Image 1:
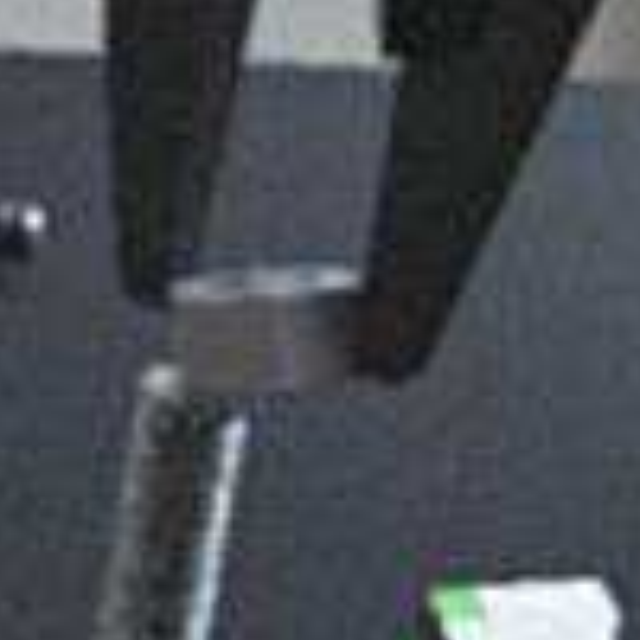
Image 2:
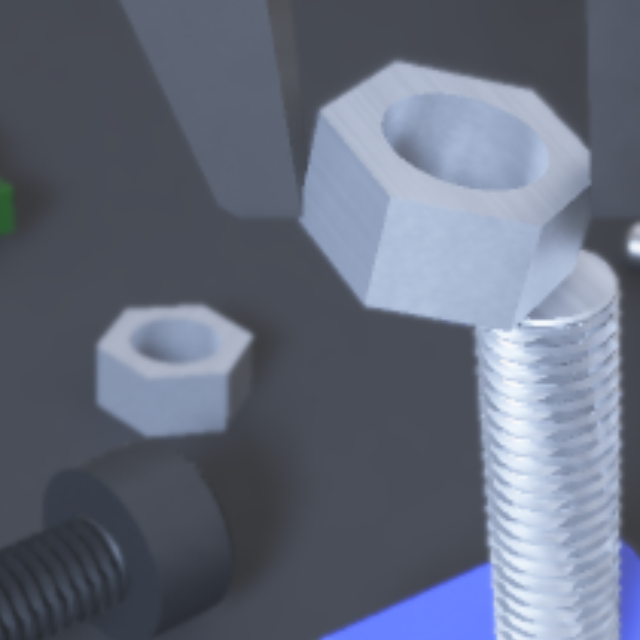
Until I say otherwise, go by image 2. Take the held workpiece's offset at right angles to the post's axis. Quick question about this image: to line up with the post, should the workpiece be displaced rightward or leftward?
It should be displaced rightward.
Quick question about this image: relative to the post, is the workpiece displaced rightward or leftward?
It's displaced leftward.
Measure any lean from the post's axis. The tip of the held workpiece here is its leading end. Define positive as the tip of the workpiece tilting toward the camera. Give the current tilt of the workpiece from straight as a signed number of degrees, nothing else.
-2.5
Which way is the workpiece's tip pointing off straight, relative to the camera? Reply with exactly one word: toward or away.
away
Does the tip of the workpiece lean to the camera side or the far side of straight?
It leans to the far side, by 2.5°.
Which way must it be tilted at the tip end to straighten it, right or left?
right
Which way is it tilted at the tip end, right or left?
left
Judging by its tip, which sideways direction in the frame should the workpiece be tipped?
Right
